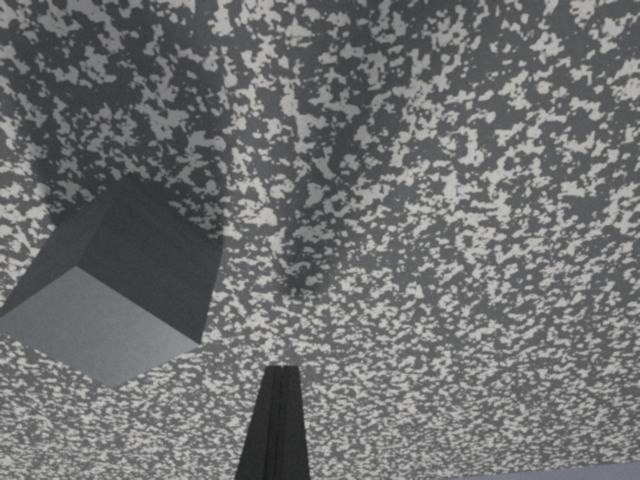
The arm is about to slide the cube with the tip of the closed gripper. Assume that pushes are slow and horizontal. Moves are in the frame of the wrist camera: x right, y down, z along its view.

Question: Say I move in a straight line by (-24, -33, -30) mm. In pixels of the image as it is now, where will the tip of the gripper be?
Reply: (160, 259)

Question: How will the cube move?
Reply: It slides, and turns counterclockwise by about 45° (seen from above).
